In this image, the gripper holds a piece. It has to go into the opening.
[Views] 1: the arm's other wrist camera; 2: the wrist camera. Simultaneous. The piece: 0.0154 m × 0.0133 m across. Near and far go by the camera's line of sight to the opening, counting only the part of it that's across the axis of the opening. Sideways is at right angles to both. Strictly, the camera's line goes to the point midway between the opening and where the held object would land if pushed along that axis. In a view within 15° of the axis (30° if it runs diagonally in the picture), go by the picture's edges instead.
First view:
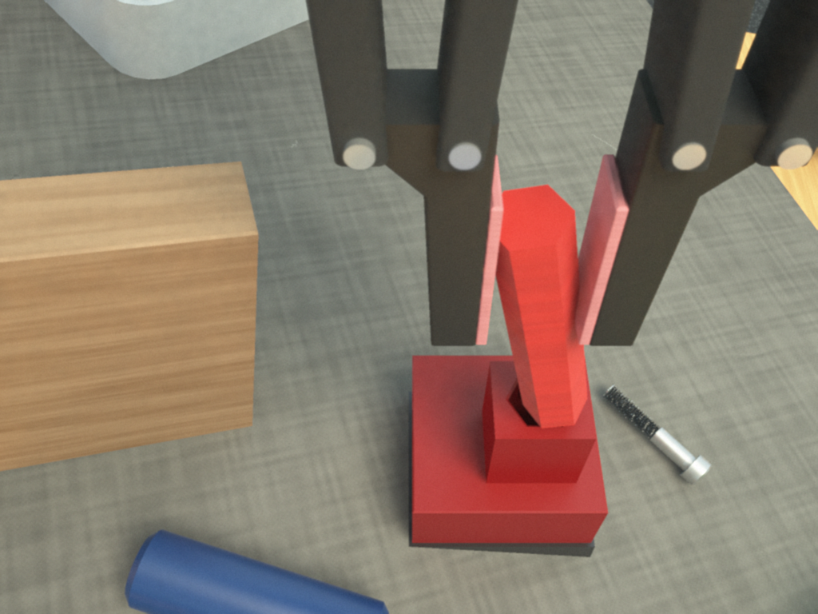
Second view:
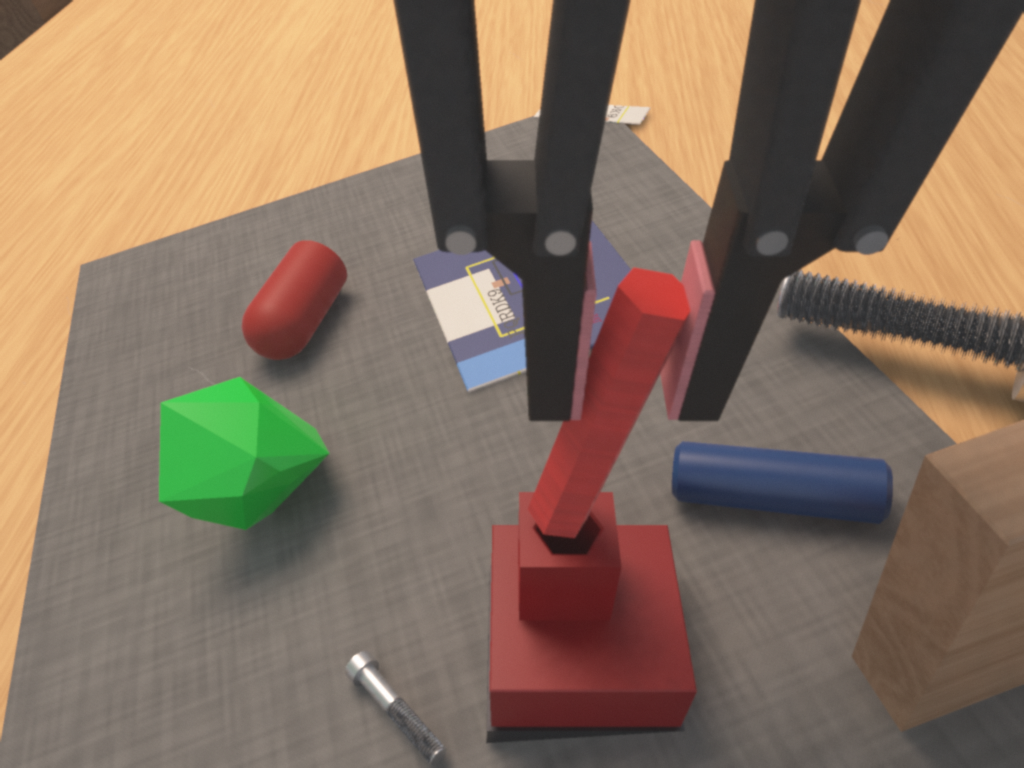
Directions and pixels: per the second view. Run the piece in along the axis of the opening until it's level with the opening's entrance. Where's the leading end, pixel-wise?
(557, 519)
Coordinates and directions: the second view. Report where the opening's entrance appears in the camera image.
(568, 527)
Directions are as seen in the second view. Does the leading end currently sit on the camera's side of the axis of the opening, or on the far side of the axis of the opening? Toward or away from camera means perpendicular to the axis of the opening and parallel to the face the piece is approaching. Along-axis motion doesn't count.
far side
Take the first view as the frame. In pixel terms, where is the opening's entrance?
(541, 398)
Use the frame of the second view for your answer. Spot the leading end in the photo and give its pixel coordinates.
(557, 512)
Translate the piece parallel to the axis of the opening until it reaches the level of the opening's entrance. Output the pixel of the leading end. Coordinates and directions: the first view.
(553, 407)
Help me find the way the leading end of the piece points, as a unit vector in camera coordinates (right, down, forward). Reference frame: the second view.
[-0.21, 0.69, 0.69]
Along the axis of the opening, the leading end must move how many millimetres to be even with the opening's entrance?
3.0 mm
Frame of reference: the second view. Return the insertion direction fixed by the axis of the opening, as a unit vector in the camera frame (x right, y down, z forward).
[0.00, 0.69, 0.72]
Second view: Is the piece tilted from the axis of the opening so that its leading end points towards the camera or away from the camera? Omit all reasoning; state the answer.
towards
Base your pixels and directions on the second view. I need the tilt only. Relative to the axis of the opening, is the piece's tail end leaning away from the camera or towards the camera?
away
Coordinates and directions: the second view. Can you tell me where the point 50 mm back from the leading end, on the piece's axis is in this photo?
(622, 370)
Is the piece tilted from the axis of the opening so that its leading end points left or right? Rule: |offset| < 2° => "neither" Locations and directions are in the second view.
left
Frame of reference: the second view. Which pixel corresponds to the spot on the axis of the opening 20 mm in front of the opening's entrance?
(573, 479)
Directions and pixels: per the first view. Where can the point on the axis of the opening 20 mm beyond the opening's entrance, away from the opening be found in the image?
(553, 356)
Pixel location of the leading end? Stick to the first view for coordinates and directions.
(554, 401)
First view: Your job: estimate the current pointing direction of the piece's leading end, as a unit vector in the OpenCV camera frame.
[0.21, 0.54, 0.81]
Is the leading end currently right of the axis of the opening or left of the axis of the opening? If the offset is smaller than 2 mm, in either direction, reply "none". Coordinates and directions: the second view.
left
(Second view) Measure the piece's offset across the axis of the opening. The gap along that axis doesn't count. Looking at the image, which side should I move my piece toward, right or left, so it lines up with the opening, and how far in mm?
Right, 2.9 mm
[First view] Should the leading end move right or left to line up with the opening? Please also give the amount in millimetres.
left, 3.3 mm
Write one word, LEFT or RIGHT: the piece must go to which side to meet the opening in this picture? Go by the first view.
LEFT
